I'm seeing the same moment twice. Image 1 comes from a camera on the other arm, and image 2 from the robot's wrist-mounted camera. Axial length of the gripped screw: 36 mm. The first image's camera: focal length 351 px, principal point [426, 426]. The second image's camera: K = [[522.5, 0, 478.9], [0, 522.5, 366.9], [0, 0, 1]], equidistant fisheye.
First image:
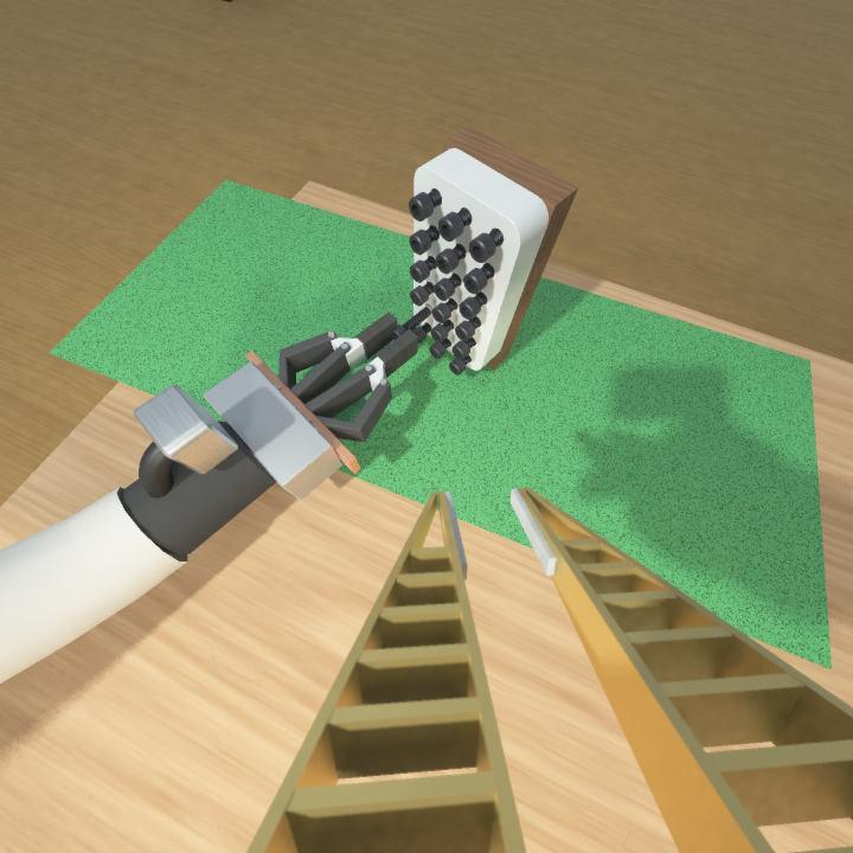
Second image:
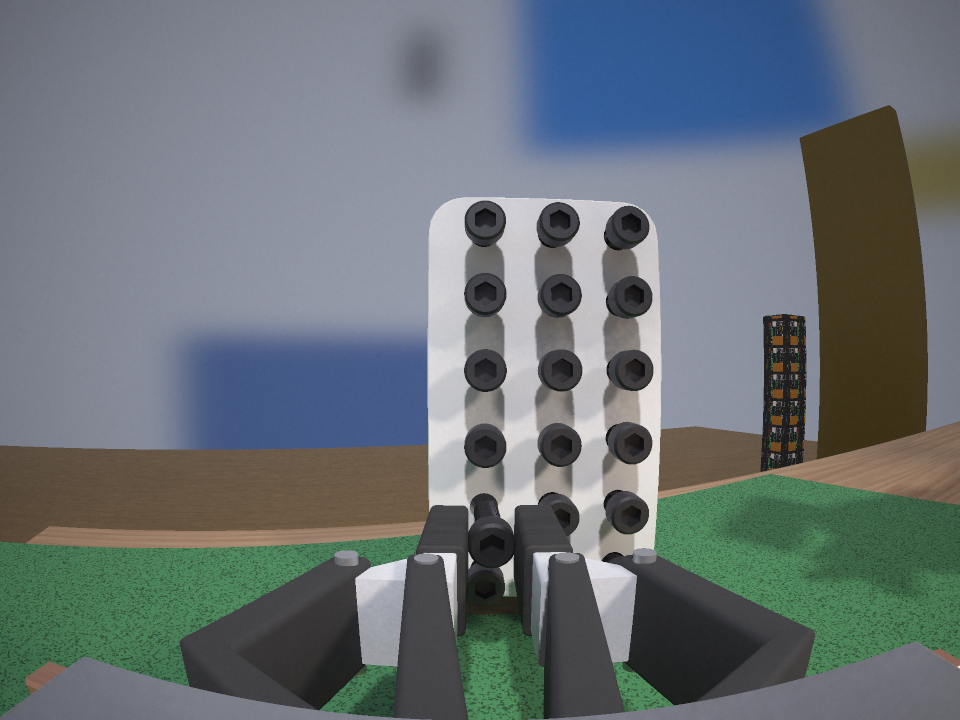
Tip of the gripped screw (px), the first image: [427, 310]
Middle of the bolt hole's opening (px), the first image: [429, 308]
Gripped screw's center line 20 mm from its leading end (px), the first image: [410, 325]
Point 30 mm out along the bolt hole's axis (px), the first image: [402, 329]
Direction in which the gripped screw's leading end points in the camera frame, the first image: [0.68, -0.66, 0.32]
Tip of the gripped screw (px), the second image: [485, 509]
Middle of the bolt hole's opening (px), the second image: [483, 506]
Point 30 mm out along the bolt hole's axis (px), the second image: [486, 535]
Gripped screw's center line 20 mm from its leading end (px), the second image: [489, 528]
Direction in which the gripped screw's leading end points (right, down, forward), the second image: [-0.03, 0.00, 1.00]
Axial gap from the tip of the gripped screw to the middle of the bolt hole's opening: 2.4 mm
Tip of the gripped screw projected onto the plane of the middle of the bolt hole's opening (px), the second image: [485, 507]
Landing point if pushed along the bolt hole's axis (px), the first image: [429, 309]
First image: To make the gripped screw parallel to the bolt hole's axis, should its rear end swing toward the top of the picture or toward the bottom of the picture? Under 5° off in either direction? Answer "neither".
neither
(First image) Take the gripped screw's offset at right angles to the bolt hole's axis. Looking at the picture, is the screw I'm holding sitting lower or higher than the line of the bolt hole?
lower
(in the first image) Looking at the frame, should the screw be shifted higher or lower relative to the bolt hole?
Higher
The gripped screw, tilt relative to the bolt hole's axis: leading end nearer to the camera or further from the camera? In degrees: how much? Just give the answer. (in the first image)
0°
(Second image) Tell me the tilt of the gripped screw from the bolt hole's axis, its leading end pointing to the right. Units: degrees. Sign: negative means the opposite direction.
-1
